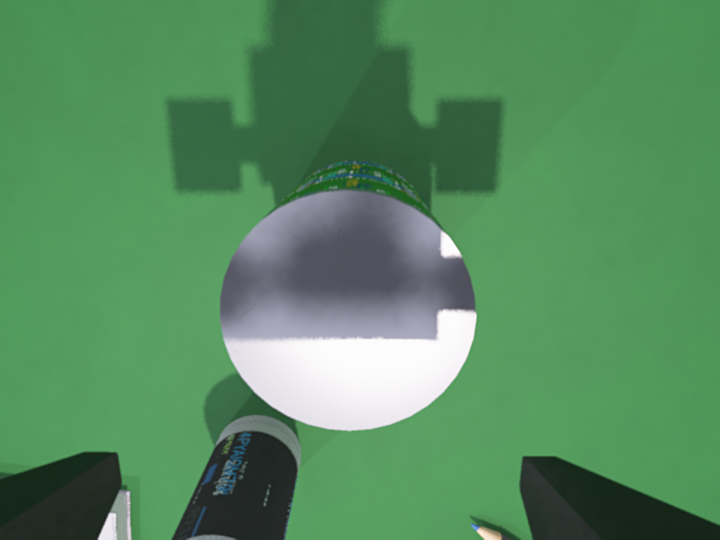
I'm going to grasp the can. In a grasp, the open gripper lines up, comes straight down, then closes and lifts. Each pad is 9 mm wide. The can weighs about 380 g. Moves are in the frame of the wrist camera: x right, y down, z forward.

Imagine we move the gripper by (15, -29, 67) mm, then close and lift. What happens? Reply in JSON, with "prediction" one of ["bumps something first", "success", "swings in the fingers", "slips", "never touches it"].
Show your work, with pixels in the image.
Open fingertips: (254, 308) and (503, 310)
Their height above the table: 80 mm
Way in: a finger hits the can at (234, 354).
Answer: {"prediction": "bumps something first"}

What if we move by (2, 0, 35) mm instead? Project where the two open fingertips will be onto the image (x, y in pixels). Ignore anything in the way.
(184, 420) and (489, 423)
